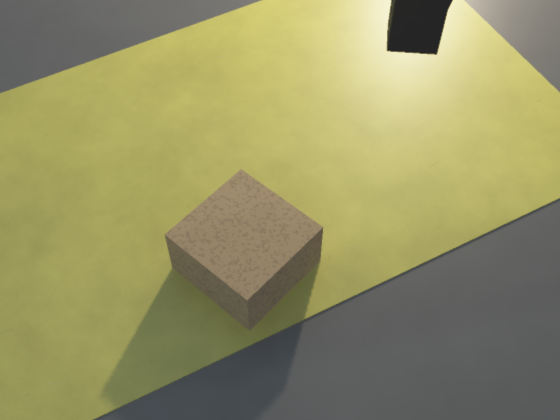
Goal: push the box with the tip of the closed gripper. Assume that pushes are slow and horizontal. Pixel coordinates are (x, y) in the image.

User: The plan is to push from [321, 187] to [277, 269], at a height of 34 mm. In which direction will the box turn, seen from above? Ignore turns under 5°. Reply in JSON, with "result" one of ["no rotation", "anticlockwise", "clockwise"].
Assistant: {"result": "clockwise"}

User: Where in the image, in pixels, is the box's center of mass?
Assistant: [245, 248]

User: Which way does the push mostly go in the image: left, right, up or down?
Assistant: down
